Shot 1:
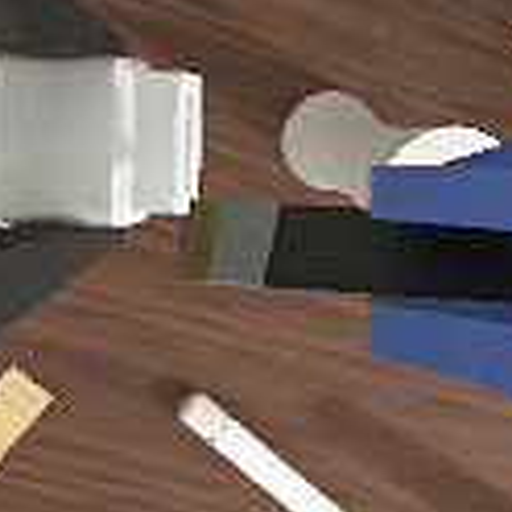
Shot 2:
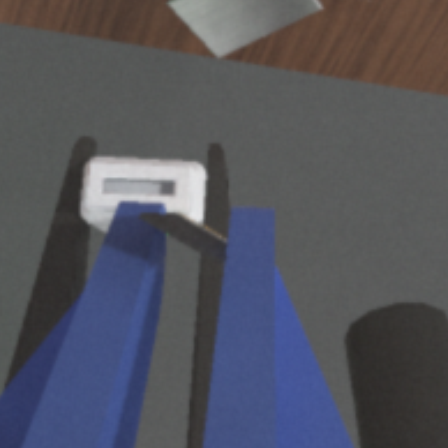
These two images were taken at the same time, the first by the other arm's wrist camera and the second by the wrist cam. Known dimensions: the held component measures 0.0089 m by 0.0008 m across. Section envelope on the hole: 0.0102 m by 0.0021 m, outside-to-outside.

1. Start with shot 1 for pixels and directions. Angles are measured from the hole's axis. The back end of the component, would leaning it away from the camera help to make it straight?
Yes
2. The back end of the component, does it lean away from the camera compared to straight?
No
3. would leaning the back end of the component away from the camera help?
yes
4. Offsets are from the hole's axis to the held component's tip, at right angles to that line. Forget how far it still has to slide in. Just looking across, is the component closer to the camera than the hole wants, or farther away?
closer
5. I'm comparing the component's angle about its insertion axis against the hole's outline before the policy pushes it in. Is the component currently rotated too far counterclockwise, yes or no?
No.
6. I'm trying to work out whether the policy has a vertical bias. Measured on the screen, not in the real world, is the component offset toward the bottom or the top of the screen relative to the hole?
Bottom
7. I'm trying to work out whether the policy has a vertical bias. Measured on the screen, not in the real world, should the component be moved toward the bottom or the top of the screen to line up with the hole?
Top
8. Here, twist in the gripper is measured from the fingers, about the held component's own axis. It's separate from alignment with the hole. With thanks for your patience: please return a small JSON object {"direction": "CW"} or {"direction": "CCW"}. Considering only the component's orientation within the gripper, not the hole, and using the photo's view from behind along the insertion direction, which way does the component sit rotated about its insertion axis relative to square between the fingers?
{"direction": "CW"}
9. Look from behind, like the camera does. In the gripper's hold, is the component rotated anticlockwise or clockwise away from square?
It's rotated clockwise by 27 degrees.
